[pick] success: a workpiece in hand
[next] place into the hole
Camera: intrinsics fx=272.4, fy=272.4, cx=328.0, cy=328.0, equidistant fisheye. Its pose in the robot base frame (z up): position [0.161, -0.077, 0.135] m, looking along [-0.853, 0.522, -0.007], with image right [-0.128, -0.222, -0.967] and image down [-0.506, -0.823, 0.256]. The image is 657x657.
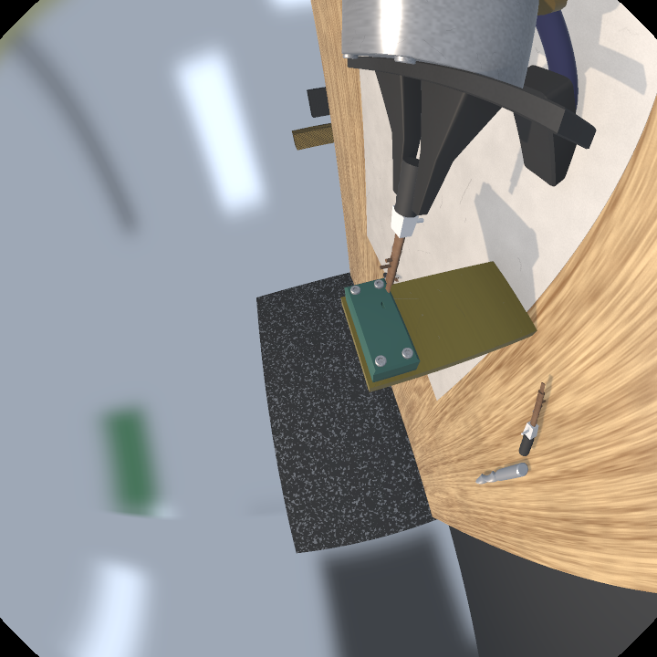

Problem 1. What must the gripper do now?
Swing the workpiece's rear end 6° left and 6° toward the camera, pivoting on its leading end. Twist it 5° clockwise, as seen from its rear end. Move the workpiece 1.7 mm left and 0.7 mm toward the camera. Then slide it straight in.

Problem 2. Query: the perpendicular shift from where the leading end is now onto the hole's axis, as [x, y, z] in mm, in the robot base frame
[0.0, 0.0, 1.8]

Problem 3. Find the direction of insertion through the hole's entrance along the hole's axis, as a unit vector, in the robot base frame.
[-1.00, 0.03, 0.00]

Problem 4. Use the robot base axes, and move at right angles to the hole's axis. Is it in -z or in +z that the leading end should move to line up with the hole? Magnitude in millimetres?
+z, 1.8 mm

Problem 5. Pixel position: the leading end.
(387, 290)

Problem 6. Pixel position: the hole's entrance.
(382, 305)

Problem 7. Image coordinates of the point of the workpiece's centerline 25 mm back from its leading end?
(395, 254)

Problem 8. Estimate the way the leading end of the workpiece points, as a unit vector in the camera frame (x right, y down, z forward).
[0.00, 0.55, 0.83]

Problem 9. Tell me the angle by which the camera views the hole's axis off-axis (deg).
34°

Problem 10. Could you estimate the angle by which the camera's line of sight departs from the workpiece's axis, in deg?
43°

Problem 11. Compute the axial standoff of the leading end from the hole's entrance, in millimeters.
13.4 mm

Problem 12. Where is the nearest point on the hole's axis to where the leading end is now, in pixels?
(384, 291)

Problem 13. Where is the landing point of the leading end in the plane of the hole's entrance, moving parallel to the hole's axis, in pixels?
(385, 304)
